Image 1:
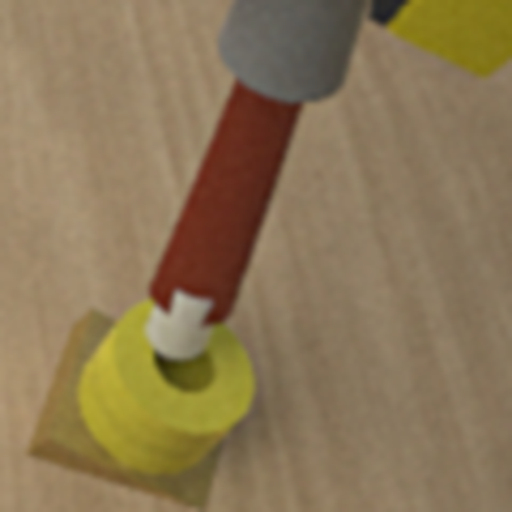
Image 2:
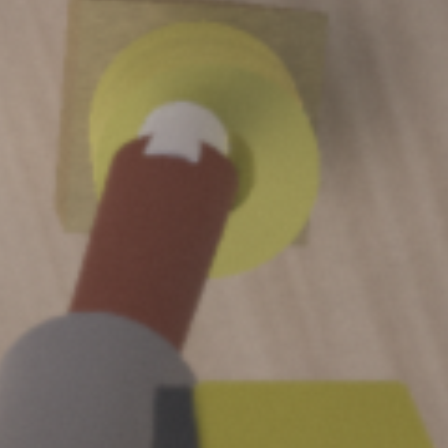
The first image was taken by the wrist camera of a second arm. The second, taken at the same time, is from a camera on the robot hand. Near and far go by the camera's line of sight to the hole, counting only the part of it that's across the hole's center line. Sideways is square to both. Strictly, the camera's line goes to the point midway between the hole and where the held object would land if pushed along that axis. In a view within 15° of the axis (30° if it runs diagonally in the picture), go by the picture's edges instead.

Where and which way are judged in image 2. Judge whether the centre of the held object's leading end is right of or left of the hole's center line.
Left

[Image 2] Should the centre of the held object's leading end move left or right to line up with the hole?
Right

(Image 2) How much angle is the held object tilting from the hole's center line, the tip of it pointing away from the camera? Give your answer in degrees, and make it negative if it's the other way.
3

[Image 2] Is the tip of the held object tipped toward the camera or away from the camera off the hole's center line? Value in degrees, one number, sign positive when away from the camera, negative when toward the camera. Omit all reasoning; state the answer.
3

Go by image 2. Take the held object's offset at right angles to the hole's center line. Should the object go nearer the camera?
No

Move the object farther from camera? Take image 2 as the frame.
Yes

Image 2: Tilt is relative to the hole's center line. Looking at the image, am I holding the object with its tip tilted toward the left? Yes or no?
No

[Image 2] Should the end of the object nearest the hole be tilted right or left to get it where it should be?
left

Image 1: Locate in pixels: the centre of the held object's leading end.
[176, 335]

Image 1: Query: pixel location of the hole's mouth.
[184, 363]

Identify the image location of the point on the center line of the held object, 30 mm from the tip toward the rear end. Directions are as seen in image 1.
[275, 75]

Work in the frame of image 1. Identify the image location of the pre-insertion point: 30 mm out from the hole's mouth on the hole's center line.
[364, 139]

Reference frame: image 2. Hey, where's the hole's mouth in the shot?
[207, 172]

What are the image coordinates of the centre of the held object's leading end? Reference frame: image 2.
[184, 144]

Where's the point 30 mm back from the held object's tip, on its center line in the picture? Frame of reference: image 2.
[104, 396]

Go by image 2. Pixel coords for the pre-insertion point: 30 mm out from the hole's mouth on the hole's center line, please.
[272, 444]

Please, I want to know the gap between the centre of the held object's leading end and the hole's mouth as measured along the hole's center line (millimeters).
1 mm

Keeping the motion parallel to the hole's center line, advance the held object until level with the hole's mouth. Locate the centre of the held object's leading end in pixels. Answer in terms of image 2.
[183, 139]

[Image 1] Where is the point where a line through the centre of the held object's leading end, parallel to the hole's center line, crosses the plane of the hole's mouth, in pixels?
[173, 339]
